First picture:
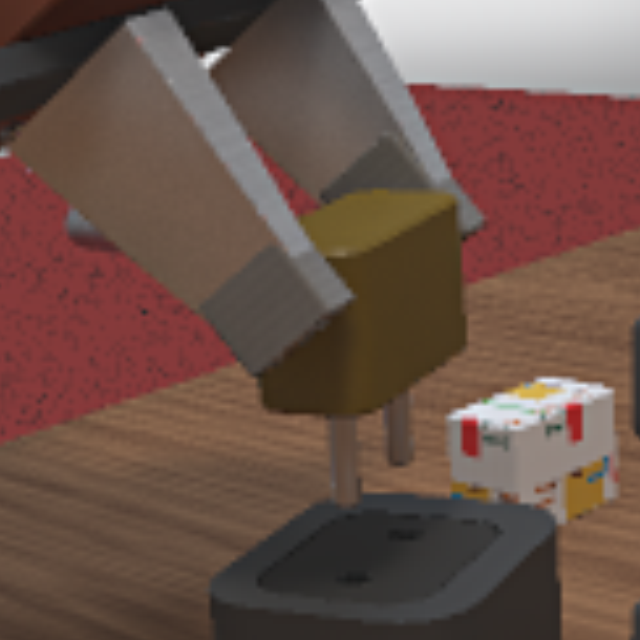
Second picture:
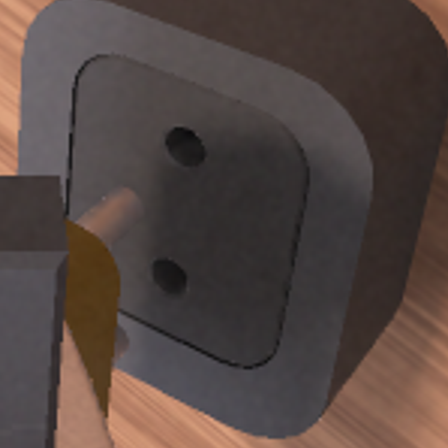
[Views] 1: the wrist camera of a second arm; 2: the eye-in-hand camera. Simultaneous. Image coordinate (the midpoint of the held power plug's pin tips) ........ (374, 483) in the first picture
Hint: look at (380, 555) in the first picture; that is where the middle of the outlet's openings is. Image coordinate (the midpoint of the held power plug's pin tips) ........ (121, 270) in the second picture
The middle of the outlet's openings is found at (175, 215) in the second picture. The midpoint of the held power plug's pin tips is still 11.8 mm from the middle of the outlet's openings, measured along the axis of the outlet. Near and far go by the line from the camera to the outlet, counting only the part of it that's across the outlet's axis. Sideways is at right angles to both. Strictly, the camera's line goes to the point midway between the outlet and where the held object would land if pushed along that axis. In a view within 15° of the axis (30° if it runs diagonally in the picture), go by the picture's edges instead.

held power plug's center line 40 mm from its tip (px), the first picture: (355, 224)
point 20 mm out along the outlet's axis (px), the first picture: (370, 431)
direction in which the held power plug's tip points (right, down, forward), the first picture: [0.11, 0.95, 0.30]
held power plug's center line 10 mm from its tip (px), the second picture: (70, 320)
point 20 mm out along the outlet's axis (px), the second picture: (80, 311)
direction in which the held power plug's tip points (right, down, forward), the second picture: [0.62, -0.45, 0.65]
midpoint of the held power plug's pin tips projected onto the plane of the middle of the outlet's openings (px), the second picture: (175, 216)
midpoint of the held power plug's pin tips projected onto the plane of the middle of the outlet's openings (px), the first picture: (380, 555)

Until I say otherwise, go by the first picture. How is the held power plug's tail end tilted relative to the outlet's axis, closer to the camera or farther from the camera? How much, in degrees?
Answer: 0°

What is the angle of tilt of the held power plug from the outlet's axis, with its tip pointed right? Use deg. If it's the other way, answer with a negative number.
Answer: 0
